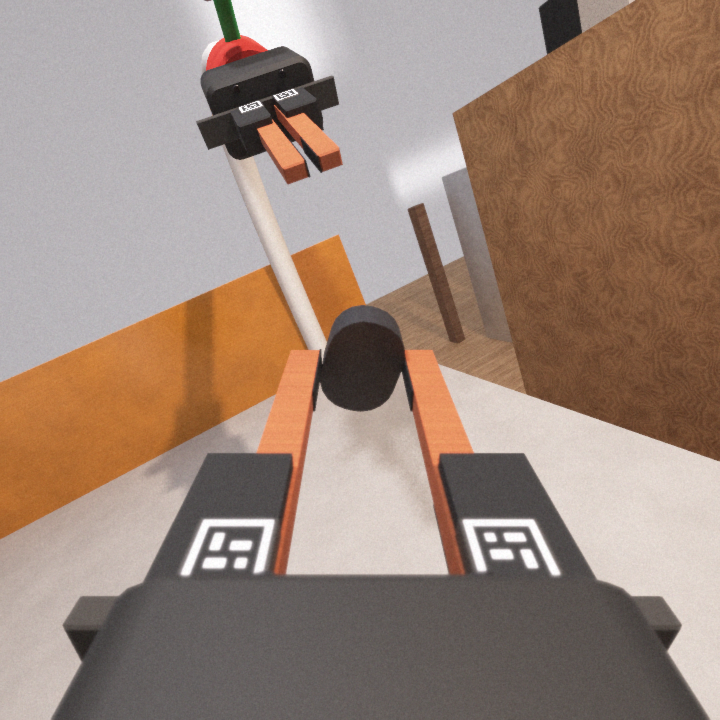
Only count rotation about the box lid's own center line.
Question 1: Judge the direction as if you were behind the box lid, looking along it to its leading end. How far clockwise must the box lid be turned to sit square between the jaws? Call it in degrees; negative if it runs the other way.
-17
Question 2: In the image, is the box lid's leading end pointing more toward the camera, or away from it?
away
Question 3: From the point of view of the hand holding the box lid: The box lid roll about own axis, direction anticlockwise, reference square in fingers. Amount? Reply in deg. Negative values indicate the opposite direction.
-17
